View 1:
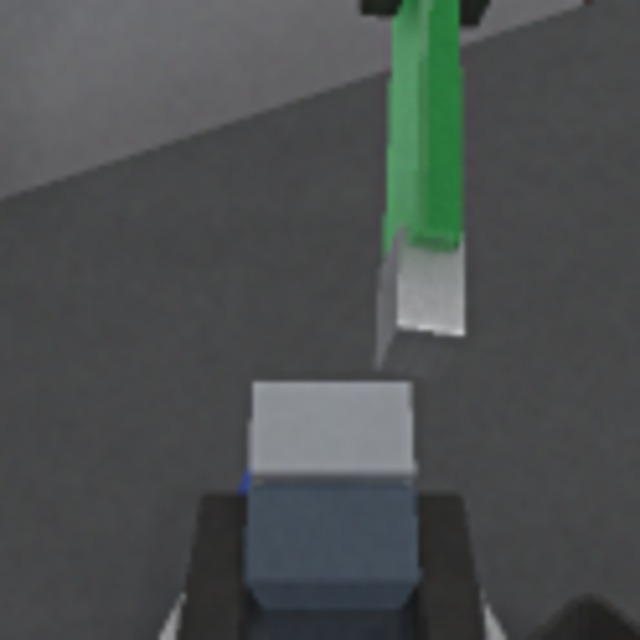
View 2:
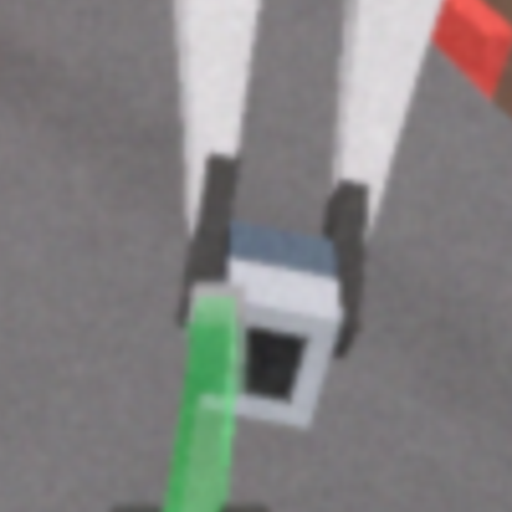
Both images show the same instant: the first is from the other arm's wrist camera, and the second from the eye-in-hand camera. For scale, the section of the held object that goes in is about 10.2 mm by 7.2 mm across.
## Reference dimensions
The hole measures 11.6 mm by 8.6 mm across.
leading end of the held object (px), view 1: [418, 353]
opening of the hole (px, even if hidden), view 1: [331, 435]
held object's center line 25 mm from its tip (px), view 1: [422, 166]
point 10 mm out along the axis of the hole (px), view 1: [331, 360]
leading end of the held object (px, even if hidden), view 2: [219, 316]
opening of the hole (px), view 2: [269, 364]
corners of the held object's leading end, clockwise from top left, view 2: [195, 283], [245, 285], [244, 349], [195, 347]
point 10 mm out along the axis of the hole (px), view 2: [270, 408]
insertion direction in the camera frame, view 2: [0.03, -0.41, 0.91]
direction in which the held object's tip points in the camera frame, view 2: [0.05, -0.28, 0.96]
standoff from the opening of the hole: 4.1 mm
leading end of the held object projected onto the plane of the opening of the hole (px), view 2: [220, 300]
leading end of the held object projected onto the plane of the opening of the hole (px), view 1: [420, 385]
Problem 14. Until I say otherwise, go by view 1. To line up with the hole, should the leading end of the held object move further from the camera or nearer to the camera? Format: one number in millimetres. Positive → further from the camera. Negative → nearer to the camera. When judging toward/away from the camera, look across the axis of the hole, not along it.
+8.7
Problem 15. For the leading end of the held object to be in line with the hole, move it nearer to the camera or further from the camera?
further
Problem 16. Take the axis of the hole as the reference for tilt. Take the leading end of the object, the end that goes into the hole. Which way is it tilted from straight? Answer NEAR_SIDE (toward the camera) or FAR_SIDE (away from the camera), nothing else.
FAR_SIDE
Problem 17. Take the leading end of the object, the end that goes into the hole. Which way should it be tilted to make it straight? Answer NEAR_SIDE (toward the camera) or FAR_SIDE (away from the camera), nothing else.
NEAR_SIDE
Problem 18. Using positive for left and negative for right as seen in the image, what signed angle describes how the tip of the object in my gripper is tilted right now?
3°
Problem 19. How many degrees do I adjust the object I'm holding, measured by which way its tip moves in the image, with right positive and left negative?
3°
